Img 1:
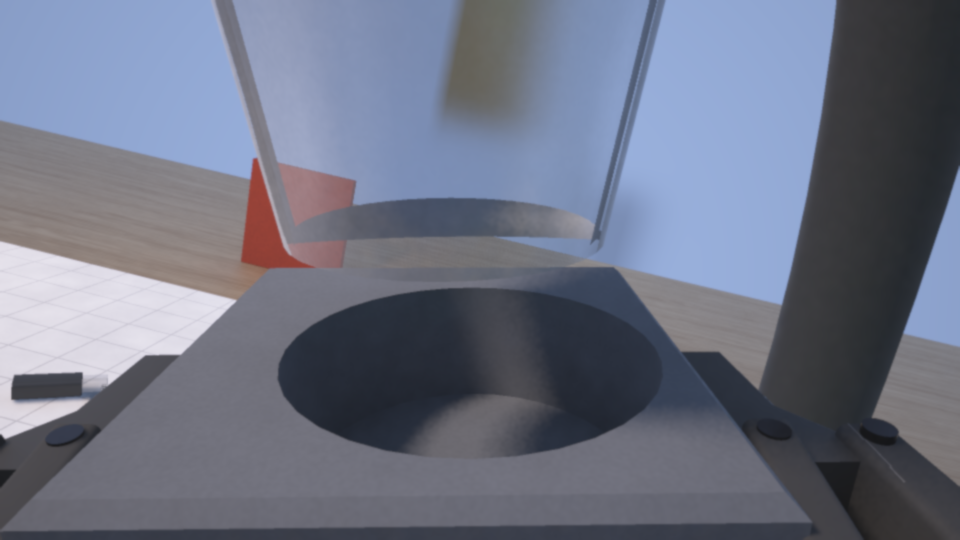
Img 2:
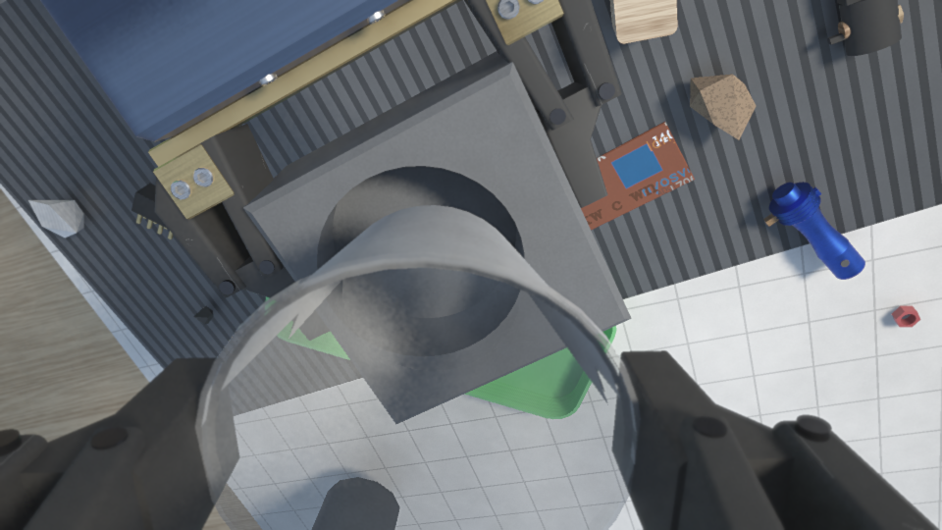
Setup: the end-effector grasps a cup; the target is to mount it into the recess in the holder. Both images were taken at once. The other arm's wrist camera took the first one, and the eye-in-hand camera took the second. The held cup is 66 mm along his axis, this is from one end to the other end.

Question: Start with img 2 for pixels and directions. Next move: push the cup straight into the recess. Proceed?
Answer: Yes. It's lined up and straight, so push it straight in.
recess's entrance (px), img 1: (471, 348)
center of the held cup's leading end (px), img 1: (446, 232)
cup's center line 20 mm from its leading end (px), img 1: (444, 105)
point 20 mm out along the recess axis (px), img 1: (470, 235)
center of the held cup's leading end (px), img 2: (432, 293)
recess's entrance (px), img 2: (421, 267)
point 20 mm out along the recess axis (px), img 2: (418, 296)
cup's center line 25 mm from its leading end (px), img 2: (429, 340)
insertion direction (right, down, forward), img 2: [-0.03, -0.39, 0.92]
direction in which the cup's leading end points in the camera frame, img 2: [-0.03, -0.39, 0.92]
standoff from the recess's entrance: 20.4 mm
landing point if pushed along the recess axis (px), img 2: (434, 264)
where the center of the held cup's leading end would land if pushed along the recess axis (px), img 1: (448, 346)
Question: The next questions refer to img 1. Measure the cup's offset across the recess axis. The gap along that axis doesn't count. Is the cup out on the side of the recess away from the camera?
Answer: Yes
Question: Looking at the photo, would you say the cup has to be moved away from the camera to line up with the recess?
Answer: No
